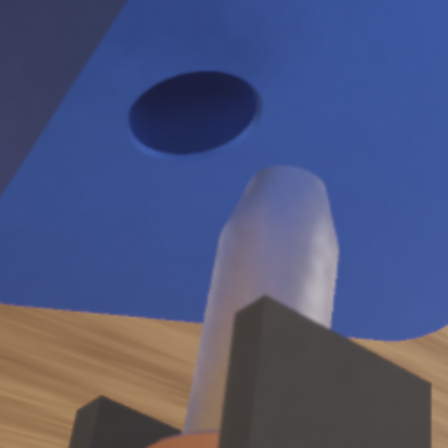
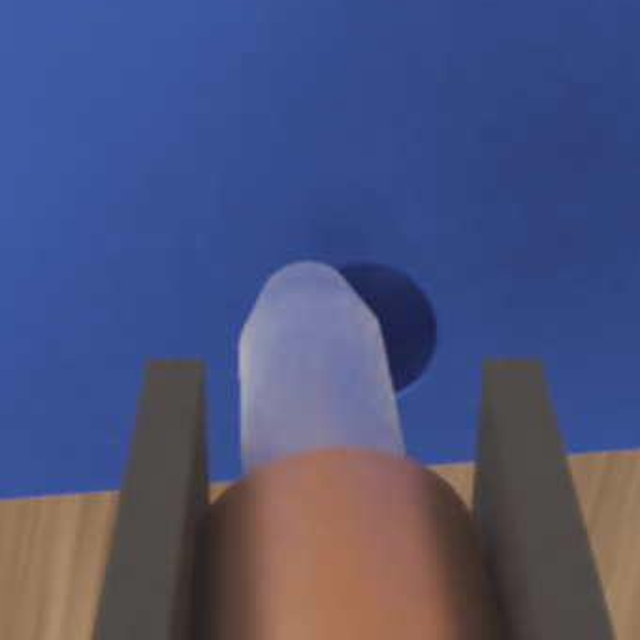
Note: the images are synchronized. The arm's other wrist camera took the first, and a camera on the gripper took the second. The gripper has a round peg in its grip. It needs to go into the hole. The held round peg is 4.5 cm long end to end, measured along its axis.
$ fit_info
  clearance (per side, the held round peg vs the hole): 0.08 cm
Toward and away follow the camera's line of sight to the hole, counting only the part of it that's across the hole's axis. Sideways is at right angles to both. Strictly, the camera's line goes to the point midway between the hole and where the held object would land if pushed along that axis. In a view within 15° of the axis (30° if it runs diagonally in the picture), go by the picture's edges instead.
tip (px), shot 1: [287, 188]
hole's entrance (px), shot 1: [194, 117]
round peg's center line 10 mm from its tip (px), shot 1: [273, 284]
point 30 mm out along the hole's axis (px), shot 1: [257, 408]
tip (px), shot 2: [306, 300]
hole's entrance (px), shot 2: [366, 333]
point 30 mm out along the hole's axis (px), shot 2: [310, 502]
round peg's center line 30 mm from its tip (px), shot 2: [338, 594]
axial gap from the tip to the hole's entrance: 9.2 mm
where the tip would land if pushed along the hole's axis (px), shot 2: [323, 264]
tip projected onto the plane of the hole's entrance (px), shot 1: [267, 112]

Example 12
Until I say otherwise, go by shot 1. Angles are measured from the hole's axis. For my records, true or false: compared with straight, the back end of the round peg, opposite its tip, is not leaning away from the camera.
True

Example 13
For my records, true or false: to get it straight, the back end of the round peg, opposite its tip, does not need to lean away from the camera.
False

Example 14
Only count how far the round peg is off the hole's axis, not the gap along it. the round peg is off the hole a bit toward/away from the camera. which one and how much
away, 1.8 mm

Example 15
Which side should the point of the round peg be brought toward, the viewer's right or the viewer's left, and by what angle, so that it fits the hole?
The viewer's left, 18.9°
